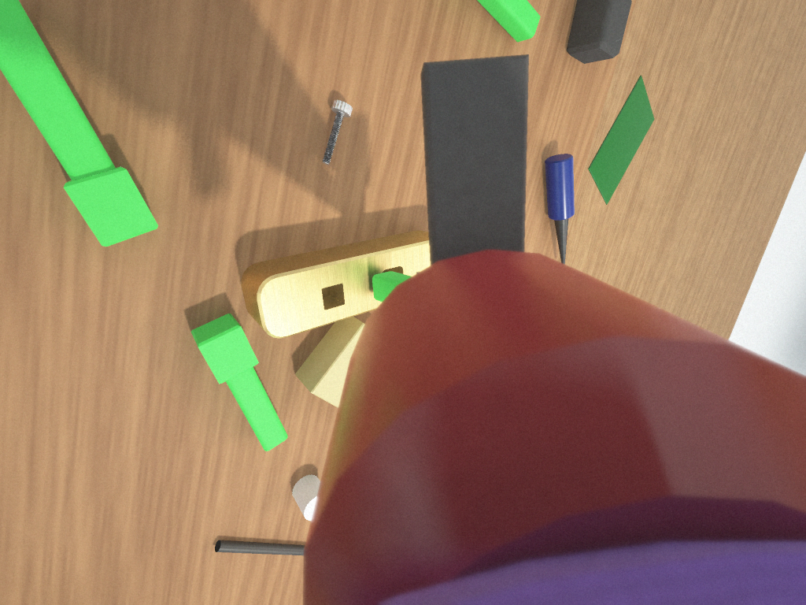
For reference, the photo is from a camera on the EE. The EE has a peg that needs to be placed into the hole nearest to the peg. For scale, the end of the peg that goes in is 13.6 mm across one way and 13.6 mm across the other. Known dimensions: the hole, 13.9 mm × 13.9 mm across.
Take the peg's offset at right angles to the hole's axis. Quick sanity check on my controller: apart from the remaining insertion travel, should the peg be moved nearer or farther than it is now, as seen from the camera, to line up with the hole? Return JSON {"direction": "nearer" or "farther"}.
{"direction": "farther"}
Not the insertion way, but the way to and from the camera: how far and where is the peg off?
7.3 mm too close to the camera
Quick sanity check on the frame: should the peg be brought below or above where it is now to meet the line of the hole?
Above
